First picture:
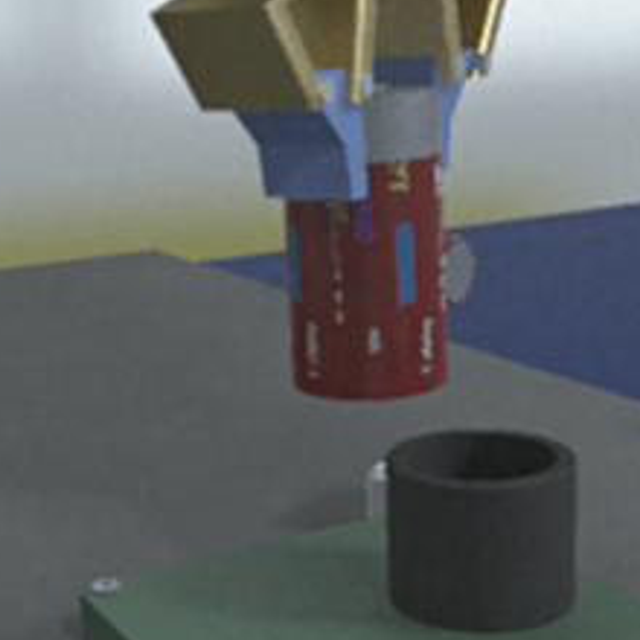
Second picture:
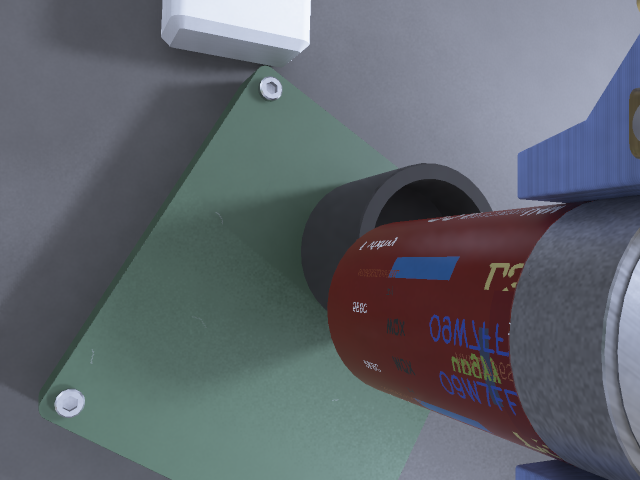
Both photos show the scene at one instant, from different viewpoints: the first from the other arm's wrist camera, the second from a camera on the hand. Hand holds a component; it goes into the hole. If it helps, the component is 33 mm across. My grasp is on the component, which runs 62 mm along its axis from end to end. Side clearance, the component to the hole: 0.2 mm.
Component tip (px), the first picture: (370, 381)
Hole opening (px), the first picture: (479, 455)
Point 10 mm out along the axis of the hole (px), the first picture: (479, 411)
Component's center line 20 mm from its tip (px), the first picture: (366, 289)
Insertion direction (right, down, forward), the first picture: [0.05, 0.97, 0.23]
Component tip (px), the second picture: (403, 306)
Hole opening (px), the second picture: (434, 249)
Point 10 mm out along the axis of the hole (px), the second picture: (460, 248)
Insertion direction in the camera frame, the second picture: [-0.42, 0.04, 0.91]
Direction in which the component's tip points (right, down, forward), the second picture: [-0.41, 0.03, 0.91]
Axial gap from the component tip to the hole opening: 17.9 mm
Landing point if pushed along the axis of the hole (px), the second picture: (359, 302)
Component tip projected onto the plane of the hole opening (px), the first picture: (372, 460)
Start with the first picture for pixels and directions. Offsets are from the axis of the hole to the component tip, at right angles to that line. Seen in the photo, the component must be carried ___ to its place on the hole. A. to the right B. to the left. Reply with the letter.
A
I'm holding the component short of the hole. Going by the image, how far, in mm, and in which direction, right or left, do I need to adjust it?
23.0 mm, right
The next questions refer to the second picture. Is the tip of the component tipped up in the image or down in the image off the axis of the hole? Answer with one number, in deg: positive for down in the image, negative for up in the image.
-1
